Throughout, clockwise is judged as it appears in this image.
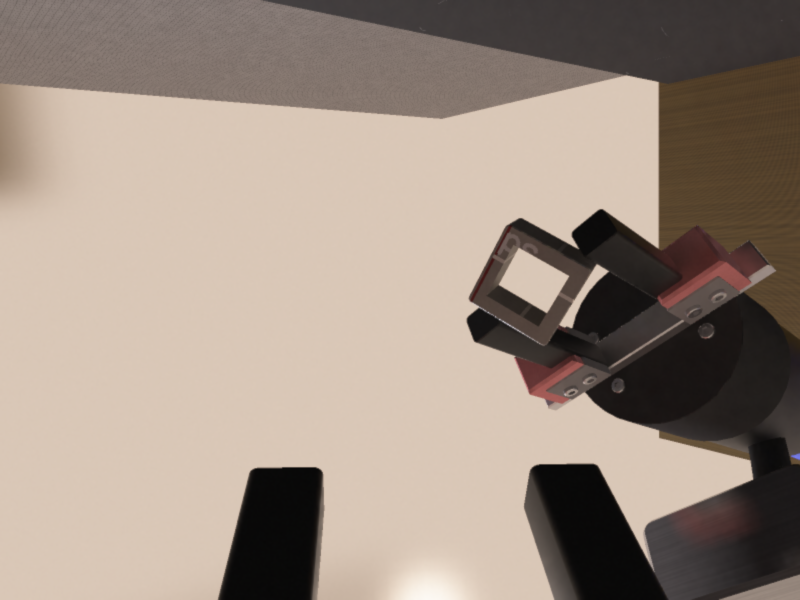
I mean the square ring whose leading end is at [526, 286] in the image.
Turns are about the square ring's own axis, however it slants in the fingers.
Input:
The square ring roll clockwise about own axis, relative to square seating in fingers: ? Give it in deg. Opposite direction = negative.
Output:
-21
